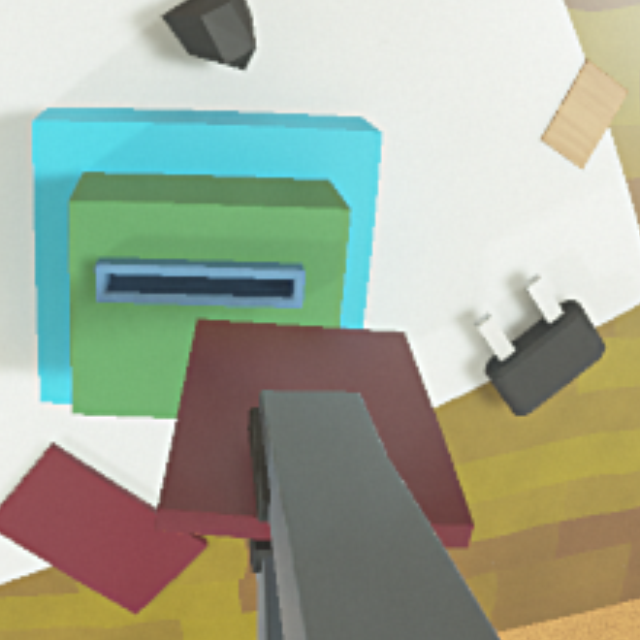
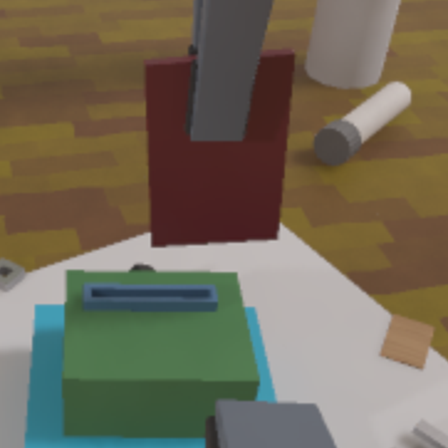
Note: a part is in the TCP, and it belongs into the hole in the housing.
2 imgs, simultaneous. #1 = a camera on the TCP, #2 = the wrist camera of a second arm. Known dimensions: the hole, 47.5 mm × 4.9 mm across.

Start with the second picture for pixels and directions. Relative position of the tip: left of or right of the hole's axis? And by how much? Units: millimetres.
22 mm right
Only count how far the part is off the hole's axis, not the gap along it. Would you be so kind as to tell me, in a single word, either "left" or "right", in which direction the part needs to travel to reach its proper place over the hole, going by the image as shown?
left
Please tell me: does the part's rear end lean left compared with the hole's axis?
yes
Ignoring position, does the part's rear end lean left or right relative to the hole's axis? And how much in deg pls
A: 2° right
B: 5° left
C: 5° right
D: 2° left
B
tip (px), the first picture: (300, 333)
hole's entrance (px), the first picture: (200, 286)
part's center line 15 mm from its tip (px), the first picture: (303, 362)
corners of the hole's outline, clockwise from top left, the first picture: (105, 274), (294, 280), (293, 298), (105, 292)
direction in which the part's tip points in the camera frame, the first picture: [0.16, -0.33, 0.93]
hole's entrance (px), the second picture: (150, 292)
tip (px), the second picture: (213, 240)
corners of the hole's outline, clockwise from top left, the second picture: (90, 287), (209, 288), (210, 296), (90, 295)
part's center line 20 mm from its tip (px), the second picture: (215, 196)
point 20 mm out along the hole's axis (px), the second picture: (153, 252)
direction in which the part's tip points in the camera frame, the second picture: [0.08, 0.76, 0.64]
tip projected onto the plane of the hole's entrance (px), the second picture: (206, 293)
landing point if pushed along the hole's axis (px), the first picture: (287, 291)
